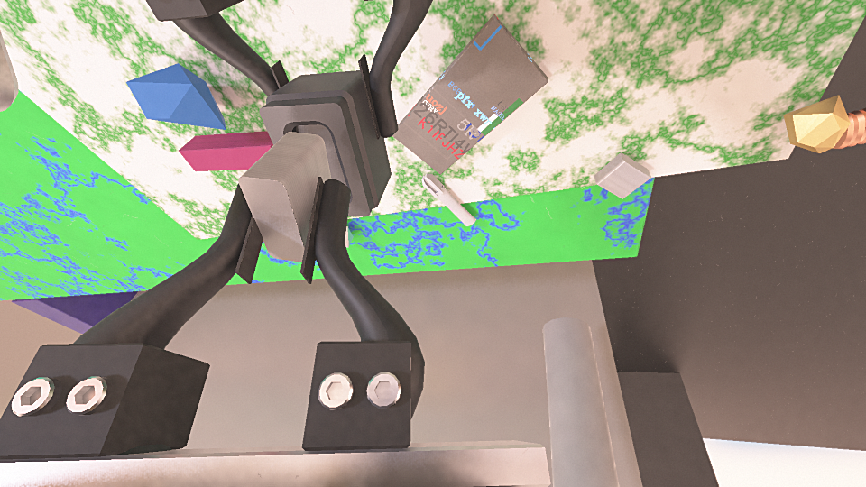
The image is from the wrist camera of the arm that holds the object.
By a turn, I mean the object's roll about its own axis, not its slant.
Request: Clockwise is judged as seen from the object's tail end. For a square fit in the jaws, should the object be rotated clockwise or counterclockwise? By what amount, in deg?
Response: counterclockwise, 0.4°

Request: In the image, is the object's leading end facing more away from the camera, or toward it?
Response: away
